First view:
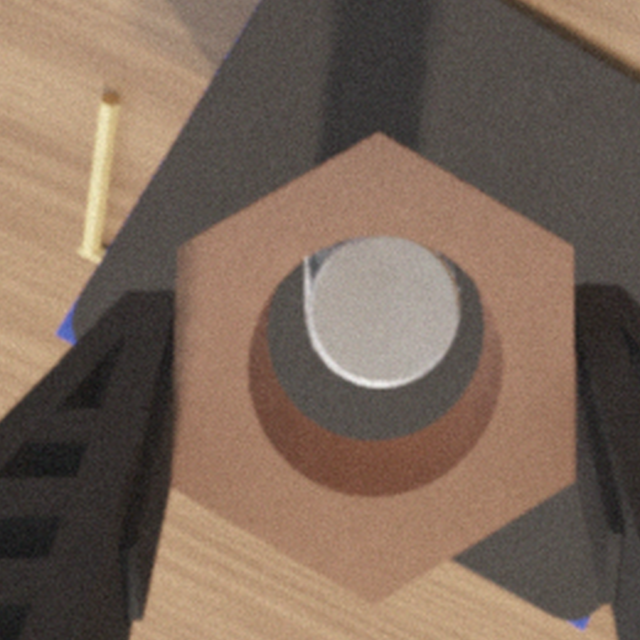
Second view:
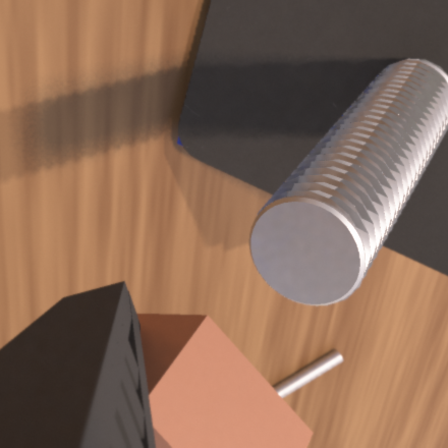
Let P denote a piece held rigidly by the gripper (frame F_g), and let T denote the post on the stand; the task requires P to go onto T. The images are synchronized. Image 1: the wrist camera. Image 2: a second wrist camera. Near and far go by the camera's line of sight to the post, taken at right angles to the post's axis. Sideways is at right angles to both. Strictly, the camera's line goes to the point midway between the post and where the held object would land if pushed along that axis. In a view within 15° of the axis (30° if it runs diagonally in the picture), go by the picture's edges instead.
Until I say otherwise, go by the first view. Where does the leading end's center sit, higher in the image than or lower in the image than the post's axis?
higher
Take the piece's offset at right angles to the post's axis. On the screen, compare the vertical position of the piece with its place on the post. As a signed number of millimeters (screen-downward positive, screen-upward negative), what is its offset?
-4 mm
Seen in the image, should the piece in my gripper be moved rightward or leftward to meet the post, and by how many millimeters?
Rightward, 3 mm
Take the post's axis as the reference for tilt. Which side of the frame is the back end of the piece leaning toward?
Left
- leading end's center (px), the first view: x=376, y=329
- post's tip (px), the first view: x=384, y=309
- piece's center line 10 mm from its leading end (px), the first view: x=376, y=354
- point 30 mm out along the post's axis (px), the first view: x=411, y=375
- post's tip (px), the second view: x=304, y=254
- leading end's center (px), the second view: x=176, y=418
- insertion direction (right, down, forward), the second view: [0.40, -0.41, 0.82]
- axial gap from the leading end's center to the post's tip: 31 mm
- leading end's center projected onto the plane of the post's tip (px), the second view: x=282, y=273
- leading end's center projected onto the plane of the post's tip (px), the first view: x=358, y=273
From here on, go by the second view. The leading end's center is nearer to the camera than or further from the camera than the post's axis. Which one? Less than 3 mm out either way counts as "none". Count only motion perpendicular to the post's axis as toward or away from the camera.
further
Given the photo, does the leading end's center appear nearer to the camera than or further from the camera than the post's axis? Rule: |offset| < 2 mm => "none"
further
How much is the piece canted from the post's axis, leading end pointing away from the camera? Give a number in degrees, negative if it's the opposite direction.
-3
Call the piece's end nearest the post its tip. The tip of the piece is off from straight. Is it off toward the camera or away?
toward
